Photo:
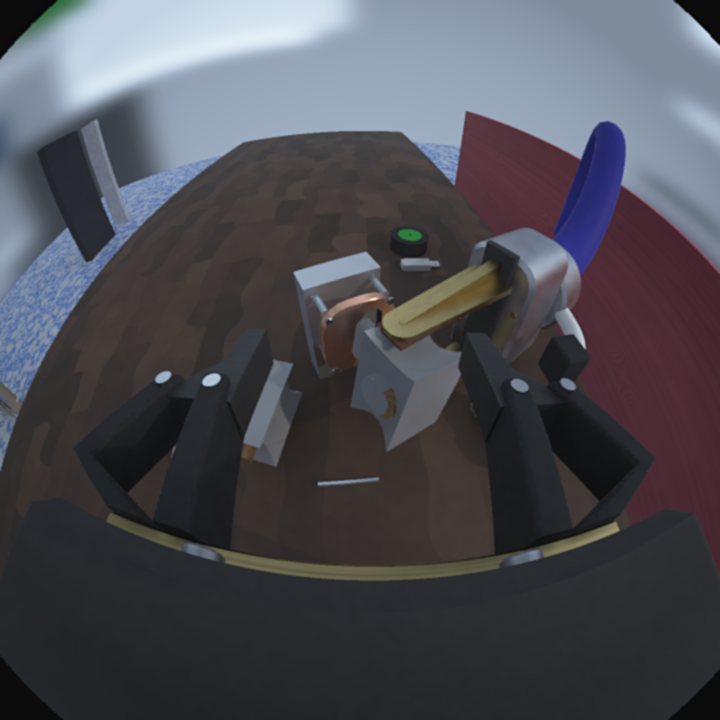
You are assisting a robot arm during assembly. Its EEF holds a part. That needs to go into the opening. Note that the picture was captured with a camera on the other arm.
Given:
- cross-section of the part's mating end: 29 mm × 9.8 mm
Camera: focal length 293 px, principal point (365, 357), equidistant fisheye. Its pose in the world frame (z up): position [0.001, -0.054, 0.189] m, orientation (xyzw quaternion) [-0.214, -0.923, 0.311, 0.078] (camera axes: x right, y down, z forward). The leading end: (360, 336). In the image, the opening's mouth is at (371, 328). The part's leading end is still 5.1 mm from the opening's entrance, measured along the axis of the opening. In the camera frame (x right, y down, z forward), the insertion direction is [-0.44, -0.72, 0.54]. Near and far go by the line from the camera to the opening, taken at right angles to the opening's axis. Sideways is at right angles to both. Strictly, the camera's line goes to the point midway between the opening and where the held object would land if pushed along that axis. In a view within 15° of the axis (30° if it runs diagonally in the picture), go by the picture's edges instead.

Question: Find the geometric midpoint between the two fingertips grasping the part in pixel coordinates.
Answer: (385, 378)
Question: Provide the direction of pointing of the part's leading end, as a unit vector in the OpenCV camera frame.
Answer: [-0.57, -0.62, 0.54]
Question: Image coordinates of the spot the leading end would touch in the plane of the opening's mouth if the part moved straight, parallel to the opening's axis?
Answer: (356, 331)
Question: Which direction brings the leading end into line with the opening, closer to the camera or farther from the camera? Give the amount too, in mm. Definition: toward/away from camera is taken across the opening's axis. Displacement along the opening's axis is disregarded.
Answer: farther, 6 mm
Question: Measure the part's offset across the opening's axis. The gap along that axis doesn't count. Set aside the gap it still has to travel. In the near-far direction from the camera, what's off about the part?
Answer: It's too near the camera.
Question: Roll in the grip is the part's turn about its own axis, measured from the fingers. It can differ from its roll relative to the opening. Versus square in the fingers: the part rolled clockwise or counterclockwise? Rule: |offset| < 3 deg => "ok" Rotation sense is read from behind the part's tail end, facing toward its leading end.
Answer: clockwise
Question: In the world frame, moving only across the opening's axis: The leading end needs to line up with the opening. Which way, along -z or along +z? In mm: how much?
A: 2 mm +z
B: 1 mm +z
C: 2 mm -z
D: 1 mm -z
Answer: C
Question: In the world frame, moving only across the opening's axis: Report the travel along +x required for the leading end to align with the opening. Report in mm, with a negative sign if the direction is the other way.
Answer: -10
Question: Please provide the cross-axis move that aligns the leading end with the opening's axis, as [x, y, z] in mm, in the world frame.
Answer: [-10.4, 0.0, -2.4]
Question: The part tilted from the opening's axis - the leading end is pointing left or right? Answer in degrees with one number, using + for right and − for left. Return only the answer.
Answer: -9
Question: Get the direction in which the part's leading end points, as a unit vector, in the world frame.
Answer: [0.15, -0.99, -0.06]
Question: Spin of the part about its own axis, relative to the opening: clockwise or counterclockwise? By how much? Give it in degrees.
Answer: clockwise, 12 deg
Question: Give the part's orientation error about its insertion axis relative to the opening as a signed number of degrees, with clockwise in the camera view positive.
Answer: 12°
